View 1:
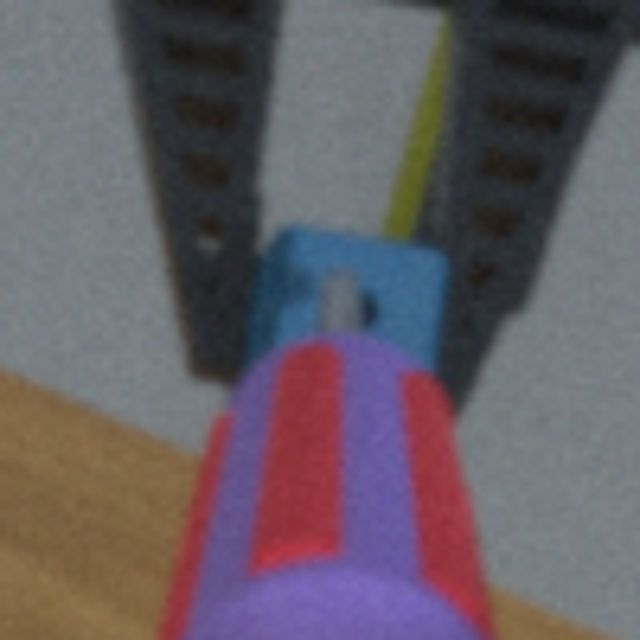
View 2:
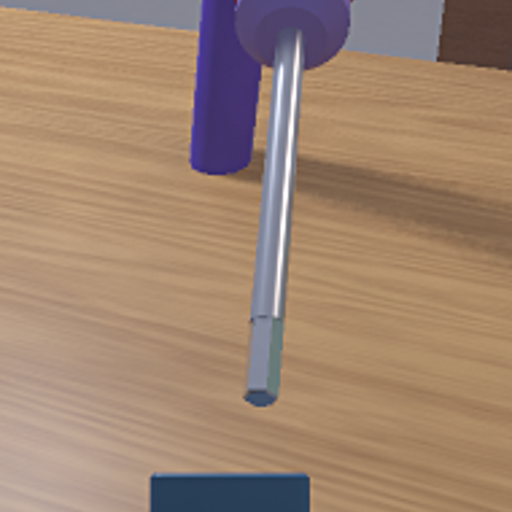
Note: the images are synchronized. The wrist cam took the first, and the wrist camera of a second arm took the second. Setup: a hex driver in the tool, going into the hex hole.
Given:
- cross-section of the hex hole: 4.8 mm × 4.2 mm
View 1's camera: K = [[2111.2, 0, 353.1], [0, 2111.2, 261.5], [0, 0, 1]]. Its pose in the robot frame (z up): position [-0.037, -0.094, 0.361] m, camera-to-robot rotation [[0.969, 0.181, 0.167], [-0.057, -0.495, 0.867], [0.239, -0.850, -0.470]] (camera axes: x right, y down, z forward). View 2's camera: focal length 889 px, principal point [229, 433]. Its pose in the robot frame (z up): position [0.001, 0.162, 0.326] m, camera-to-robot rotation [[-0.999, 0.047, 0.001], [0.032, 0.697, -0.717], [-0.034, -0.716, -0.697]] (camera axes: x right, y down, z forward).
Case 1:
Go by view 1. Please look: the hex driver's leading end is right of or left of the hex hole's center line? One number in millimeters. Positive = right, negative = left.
-3.3
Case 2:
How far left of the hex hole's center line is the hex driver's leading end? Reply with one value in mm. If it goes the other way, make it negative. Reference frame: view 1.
3.3
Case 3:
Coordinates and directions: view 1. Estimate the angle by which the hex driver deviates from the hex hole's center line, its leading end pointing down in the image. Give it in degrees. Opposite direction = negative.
-21
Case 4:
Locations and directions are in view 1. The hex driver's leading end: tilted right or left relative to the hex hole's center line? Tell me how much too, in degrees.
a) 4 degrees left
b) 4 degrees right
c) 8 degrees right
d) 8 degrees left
c
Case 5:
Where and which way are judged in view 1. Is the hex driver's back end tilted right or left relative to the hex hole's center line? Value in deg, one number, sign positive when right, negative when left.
-8
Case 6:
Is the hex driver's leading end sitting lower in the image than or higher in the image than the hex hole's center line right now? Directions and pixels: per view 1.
Higher
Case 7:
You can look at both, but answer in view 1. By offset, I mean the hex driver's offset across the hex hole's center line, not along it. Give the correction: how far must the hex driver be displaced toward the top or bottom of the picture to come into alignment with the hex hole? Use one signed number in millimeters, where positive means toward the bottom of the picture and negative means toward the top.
+1.1 mm
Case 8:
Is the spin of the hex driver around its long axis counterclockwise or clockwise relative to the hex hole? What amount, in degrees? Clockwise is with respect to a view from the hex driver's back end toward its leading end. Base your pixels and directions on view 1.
Hard to tell from this view: probably between 26 degrees clockwise and 12 degrees counterclockwise. A closer look or another angle would help.
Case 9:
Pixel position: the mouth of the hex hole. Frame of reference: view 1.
[359, 310]
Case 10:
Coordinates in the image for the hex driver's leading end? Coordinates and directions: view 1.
[340, 284]
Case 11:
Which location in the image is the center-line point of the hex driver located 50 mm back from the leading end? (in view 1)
[337, 405]
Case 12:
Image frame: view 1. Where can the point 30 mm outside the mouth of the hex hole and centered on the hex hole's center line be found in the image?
[411, 256]
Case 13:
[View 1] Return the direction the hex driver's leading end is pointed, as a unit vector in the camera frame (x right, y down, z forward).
[0.00, -0.17, 0.98]
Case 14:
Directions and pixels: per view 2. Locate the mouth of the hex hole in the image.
[229, 476]
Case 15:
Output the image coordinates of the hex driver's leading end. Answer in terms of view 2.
[260, 399]
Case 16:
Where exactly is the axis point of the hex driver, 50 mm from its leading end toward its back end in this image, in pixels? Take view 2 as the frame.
[287, 82]
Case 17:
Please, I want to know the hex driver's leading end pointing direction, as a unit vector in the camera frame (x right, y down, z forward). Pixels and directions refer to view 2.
[-0.09, 0.89, -0.45]
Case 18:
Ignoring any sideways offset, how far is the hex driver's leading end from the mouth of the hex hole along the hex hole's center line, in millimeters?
8.5 mm
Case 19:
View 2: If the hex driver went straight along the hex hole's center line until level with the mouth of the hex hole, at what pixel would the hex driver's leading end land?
[260, 476]
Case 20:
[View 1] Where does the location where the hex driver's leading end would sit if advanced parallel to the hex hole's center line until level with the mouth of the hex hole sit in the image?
[327, 299]
